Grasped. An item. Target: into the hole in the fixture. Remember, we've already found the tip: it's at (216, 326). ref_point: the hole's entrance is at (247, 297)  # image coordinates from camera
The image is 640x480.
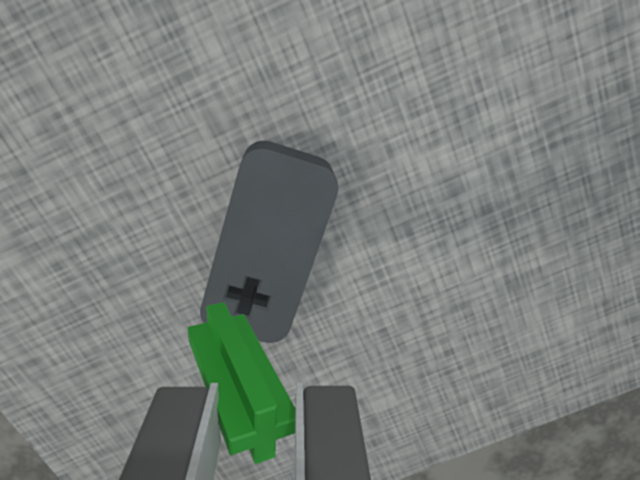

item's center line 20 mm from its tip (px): (237, 372)
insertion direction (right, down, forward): [-0.07, -0.36, 0.93]
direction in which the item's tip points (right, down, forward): [-0.43, -0.44, 0.79]
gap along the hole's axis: 47.1 mm
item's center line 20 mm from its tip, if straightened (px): (205, 369)
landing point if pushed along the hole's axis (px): (232, 260)
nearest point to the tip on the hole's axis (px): (237, 372)

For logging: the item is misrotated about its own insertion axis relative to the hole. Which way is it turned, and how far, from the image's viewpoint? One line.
counterclockwise 17 degrees

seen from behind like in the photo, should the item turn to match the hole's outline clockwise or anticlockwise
clockwise

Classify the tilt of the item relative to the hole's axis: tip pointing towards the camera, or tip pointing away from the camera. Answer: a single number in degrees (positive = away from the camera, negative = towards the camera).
-3

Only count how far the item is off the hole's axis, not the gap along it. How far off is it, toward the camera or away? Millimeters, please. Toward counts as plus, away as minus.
+14.2 mm

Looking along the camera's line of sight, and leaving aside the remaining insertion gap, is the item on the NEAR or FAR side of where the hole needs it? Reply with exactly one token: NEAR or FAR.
NEAR

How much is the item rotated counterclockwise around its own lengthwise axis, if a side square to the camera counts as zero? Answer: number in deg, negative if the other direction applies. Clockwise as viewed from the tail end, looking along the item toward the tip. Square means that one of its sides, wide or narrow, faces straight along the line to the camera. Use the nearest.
-17

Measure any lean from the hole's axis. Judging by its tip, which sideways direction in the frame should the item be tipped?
Right

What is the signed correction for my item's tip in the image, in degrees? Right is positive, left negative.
23°
